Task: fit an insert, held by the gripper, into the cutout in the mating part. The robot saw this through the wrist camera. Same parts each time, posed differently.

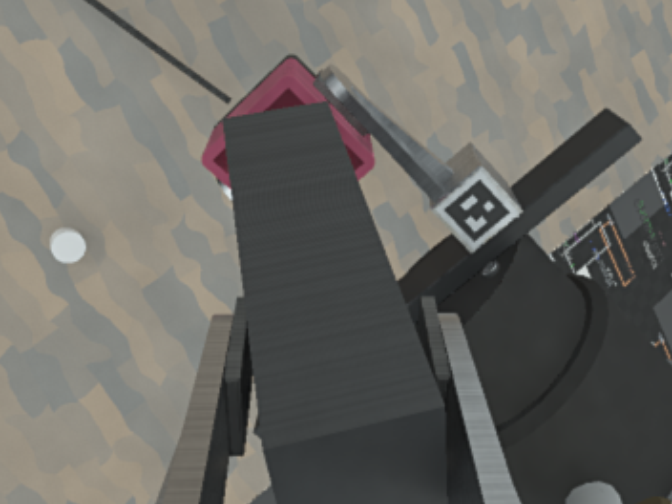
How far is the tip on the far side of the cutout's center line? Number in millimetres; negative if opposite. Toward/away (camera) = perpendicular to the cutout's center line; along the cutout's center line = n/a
-6.1
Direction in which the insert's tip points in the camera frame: [-0.24, -0.56, 0.79]

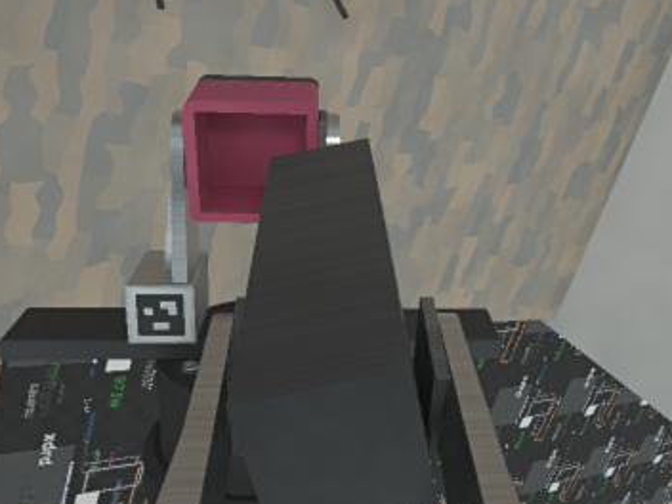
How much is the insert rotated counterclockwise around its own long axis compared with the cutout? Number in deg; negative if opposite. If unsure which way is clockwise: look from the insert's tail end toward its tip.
13
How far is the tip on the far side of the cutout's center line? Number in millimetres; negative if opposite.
0.9
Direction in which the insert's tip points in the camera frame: [-0.09, -0.41, 0.91]

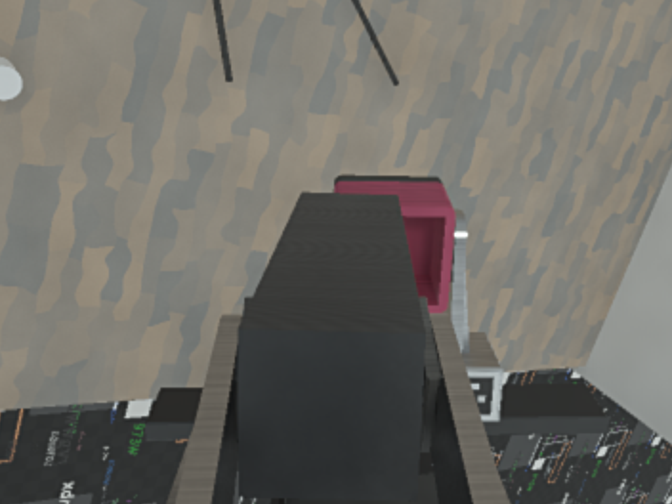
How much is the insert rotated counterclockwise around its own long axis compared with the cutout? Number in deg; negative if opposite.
0
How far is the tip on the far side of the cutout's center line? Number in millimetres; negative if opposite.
-13.4
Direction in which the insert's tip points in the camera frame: [-0.03, -0.21, 0.98]

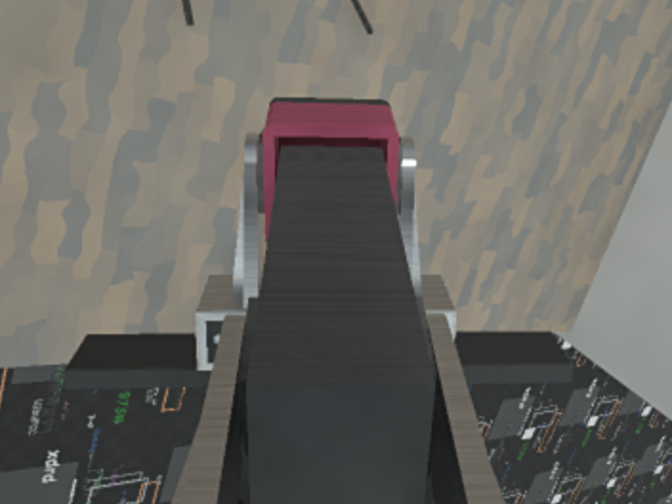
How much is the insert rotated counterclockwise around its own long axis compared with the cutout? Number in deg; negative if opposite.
0
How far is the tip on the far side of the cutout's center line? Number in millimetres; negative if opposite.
0.0
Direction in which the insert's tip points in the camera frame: [-0.09, -0.41, 0.91]

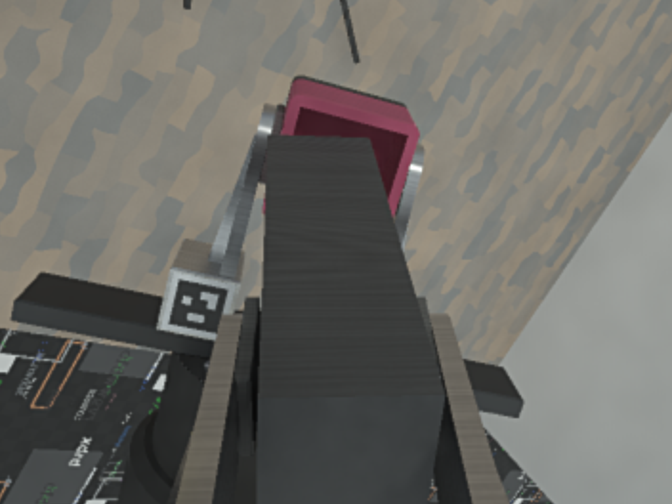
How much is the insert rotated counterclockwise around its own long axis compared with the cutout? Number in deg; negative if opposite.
12
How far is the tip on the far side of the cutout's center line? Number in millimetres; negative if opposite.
0.6
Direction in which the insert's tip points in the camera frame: [-0.13, -0.45, 0.88]

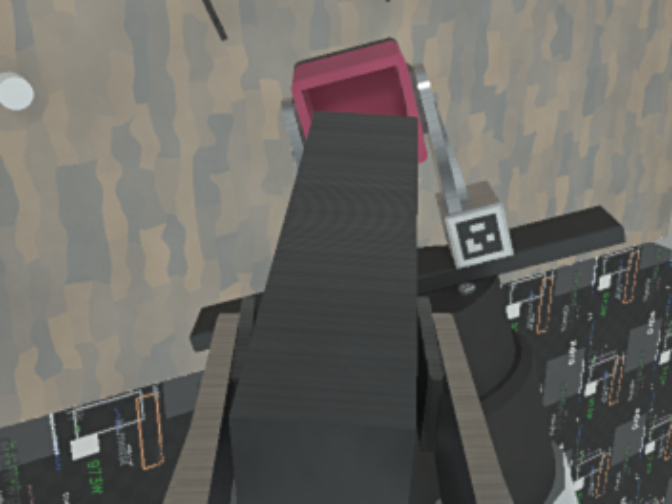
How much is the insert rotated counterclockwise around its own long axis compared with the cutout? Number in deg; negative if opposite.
-17
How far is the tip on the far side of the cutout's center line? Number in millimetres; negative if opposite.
-2.2
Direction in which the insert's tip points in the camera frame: [0.04, -0.54, 0.84]

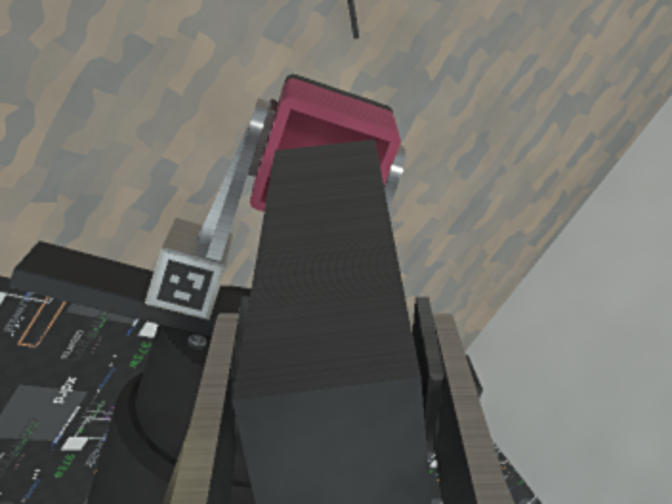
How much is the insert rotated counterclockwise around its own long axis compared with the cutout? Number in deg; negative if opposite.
26
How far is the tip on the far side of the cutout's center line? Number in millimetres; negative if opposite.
-1.5
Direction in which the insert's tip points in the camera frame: [-0.08, -0.42, 0.90]

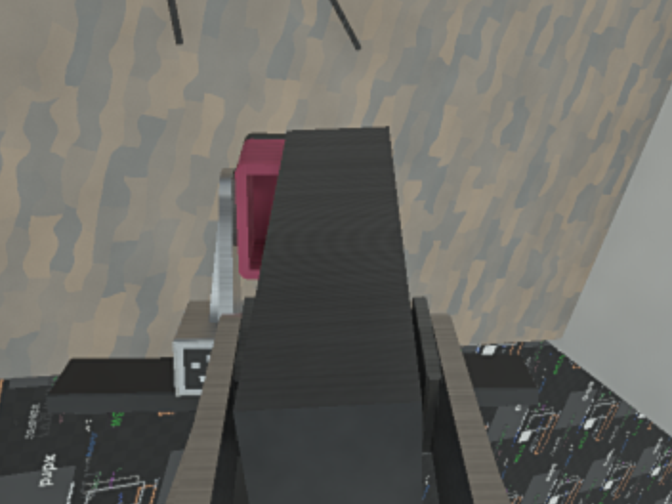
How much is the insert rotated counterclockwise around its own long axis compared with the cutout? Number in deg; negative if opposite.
5
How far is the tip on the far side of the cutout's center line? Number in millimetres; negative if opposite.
-15.5
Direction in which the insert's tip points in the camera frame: [-0.05, -0.48, 0.87]
